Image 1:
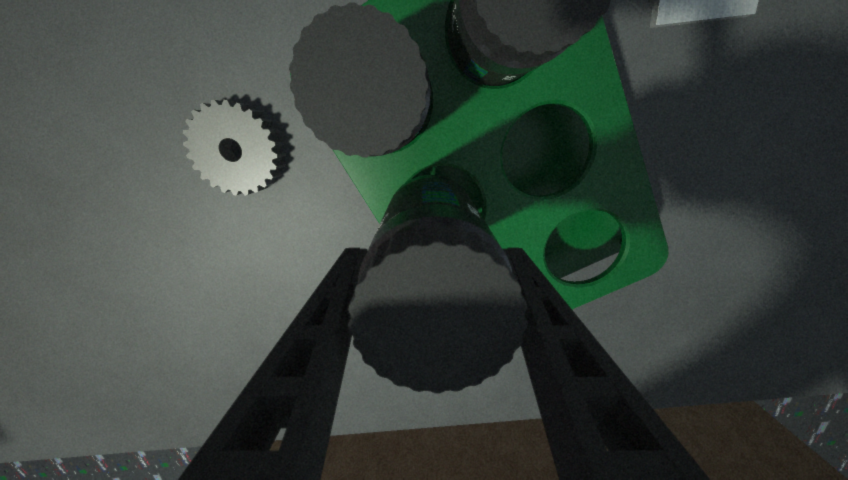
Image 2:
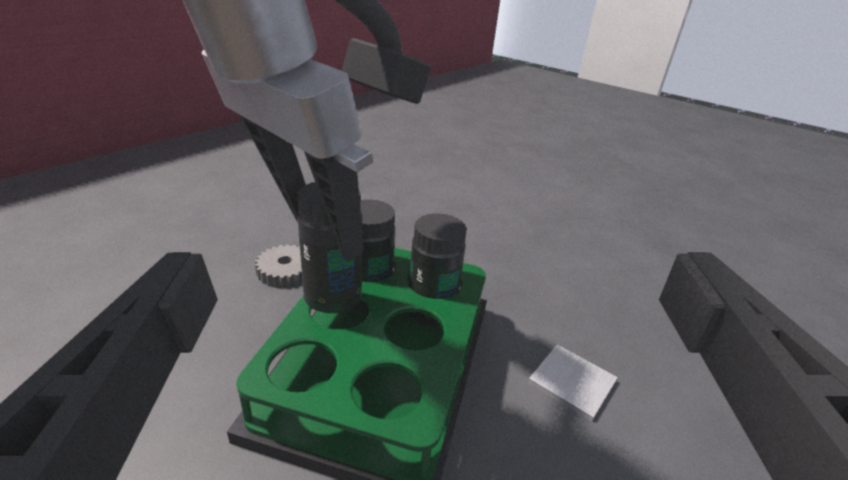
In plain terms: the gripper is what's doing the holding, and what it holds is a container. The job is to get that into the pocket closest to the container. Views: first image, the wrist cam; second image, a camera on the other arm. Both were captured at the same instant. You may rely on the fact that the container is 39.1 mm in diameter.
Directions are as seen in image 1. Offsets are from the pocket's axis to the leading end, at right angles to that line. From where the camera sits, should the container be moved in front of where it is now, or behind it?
in front
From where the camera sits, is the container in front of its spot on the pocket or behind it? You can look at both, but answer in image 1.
behind
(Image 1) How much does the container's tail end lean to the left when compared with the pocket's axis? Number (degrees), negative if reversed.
0
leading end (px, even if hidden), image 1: (430, 217)
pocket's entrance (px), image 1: (441, 209)
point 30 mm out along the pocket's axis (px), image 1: (446, 229)
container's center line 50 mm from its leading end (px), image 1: (433, 264)
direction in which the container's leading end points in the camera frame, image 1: [0.00, -0.35, 0.93]
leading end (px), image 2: (333, 296)
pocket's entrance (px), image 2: (340, 307)
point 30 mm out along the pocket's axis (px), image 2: (339, 273)
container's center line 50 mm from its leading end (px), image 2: (330, 234)
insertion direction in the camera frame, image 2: [-0.08, 0.84, 0.54]
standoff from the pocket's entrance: 0.0077 m
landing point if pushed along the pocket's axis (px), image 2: (333, 304)
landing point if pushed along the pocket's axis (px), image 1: (430, 212)
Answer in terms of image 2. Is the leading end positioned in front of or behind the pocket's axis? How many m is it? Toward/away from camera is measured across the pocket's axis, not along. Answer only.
behind, 0.0035 m
